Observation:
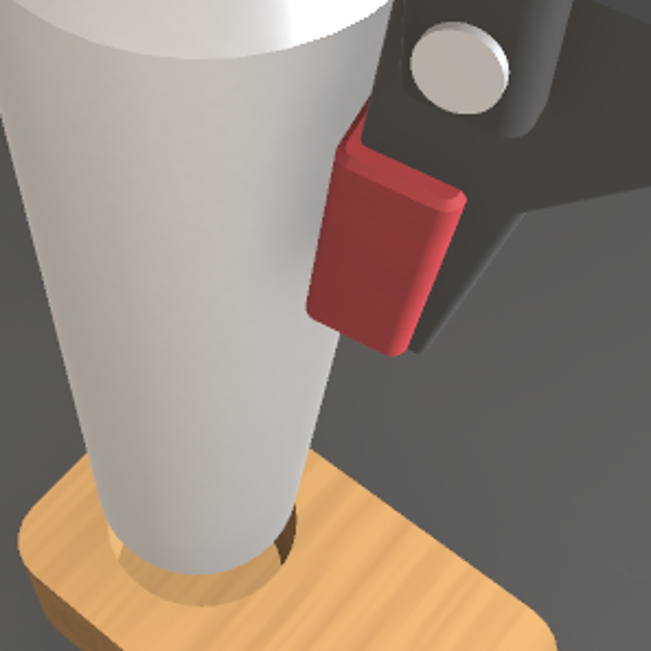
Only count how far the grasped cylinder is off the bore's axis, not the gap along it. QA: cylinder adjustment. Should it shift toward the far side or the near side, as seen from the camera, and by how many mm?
Near side, 1.9 mm

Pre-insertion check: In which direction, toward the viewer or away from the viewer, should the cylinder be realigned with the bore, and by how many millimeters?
Toward the viewer, 1.9 mm

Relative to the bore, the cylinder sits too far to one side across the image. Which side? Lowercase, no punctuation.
left

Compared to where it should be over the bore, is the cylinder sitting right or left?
left

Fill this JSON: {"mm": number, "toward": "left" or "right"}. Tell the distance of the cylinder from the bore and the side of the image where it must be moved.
{"mm": 0.8, "toward": "right"}

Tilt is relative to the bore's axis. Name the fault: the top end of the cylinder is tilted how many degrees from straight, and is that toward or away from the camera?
4 degrees toward the camera
